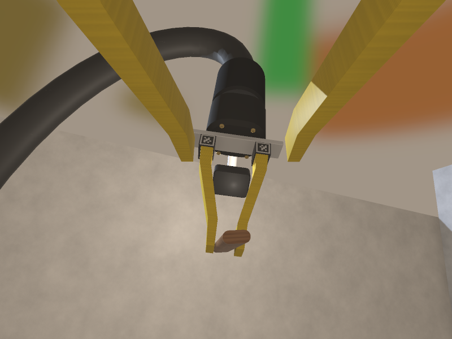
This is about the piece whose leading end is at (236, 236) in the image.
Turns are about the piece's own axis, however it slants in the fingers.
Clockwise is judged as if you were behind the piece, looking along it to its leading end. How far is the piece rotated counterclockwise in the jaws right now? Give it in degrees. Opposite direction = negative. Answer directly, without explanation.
-10

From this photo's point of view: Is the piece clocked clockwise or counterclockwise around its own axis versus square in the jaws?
counterclockwise

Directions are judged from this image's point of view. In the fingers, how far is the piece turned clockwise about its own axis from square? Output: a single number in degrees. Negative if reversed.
-10

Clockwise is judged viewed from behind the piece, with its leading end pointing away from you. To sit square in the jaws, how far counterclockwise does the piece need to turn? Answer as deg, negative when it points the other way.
10
